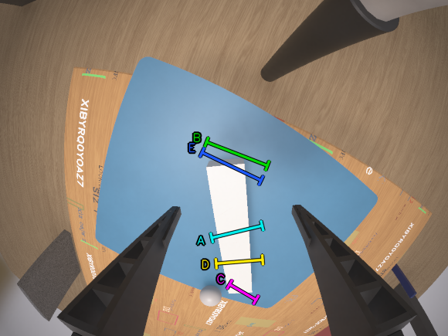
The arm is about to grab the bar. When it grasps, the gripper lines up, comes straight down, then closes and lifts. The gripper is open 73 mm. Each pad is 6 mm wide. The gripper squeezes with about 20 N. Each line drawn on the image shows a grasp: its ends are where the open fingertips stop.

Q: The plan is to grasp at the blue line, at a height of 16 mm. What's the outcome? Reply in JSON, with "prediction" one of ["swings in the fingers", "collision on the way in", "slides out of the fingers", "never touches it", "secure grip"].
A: {"prediction": "slides out of the fingers"}
